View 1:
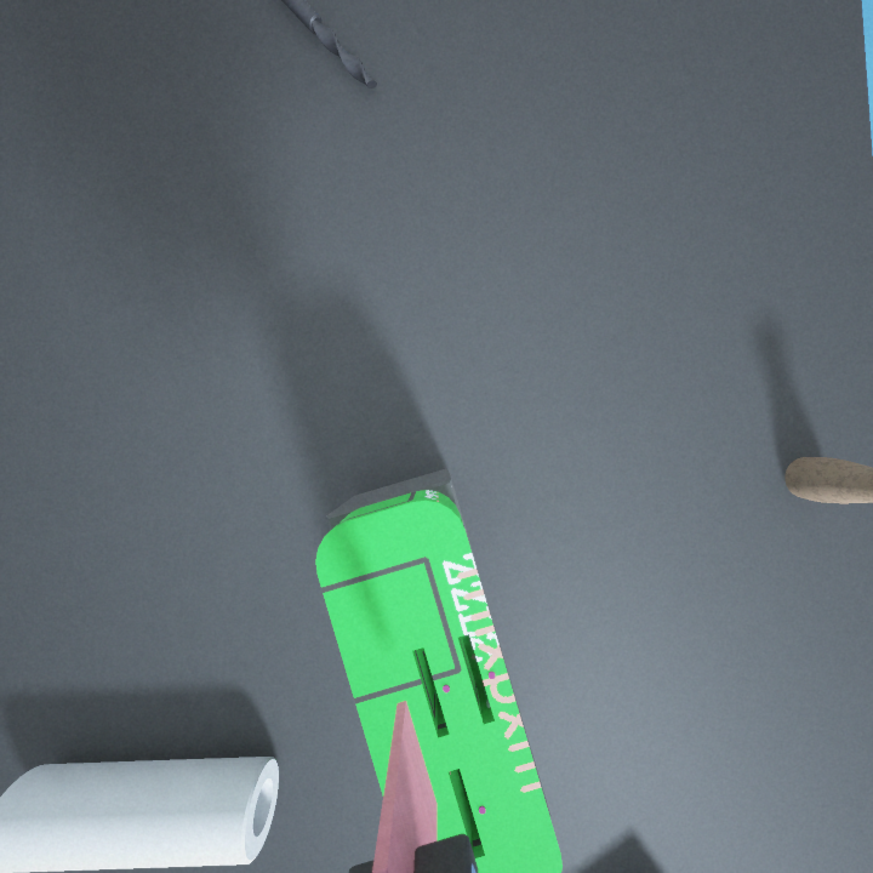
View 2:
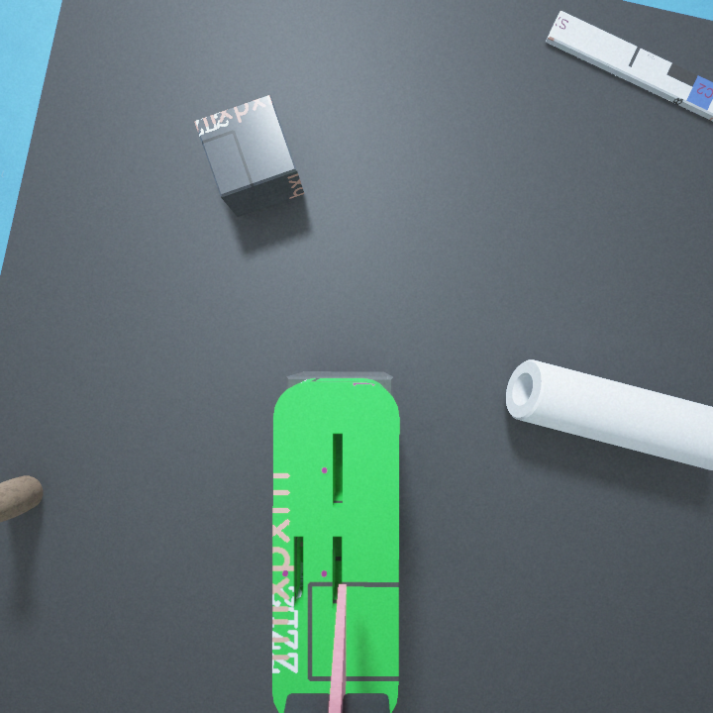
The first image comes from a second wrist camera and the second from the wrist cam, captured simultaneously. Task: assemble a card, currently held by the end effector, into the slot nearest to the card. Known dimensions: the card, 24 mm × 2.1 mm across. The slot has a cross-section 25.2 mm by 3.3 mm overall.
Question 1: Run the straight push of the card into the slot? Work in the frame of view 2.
No. Shift the card 3 mm left and 1 mm towards the camera. Then guide it straight in.
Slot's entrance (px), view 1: [430, 692]
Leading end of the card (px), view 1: [417, 752]
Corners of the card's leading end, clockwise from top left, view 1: [397, 702], [406, 699], [436, 801], [427, 804]
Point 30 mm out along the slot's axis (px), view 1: [428, 801]
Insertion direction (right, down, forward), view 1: [0.00, 0.00, 1.00]
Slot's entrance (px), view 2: [337, 573]
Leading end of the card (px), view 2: [342, 627]
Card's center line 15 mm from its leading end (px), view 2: [339, 687]
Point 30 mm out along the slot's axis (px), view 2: [329, 665]
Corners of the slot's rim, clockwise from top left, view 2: [332, 536], [342, 536], [342, 610], [332, 610]
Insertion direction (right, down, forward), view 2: [0.00, 0.00, 1.00]
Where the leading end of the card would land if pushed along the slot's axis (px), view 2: [345, 575]
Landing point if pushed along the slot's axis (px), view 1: [420, 692]
